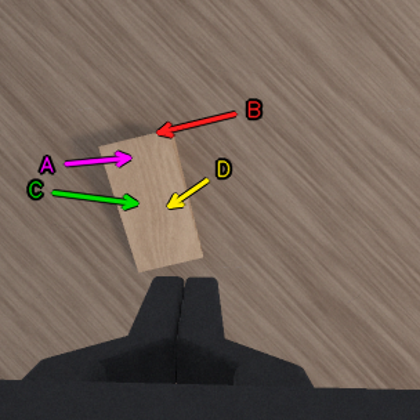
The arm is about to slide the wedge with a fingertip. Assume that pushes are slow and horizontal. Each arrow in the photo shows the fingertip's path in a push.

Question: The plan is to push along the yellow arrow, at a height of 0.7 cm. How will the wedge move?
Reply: It slides, and turns clockwise by about 30° (seen from above).
